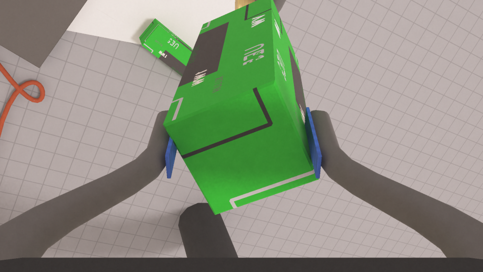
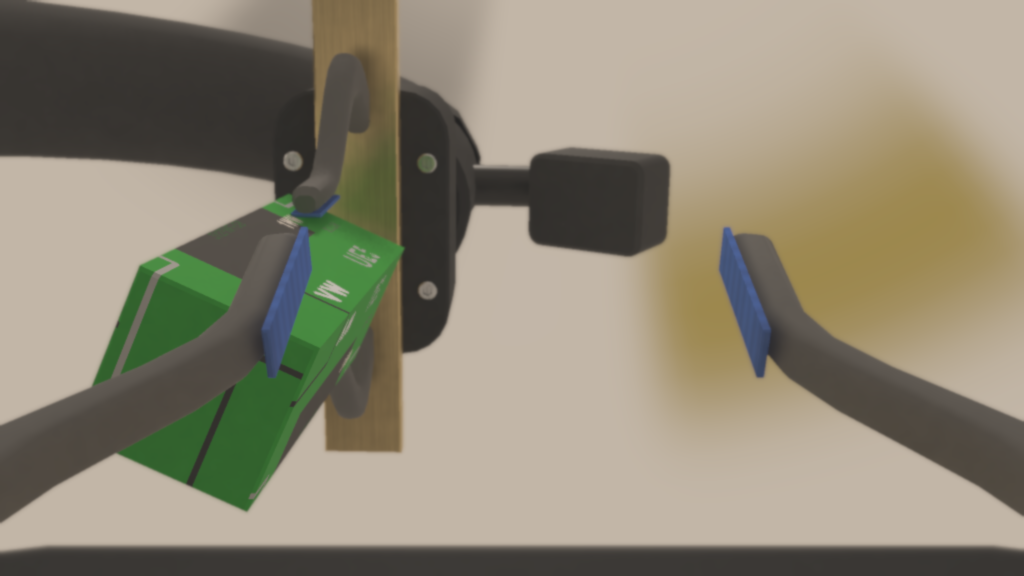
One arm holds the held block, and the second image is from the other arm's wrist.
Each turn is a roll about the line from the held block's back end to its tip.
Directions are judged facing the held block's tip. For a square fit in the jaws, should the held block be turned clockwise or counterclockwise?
counterclockwise

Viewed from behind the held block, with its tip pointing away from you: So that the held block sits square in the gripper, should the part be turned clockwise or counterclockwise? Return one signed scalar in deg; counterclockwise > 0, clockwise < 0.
-24.1

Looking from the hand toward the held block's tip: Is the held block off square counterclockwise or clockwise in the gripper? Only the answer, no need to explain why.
counterclockwise

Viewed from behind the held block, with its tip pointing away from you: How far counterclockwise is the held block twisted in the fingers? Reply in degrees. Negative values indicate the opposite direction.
24.1
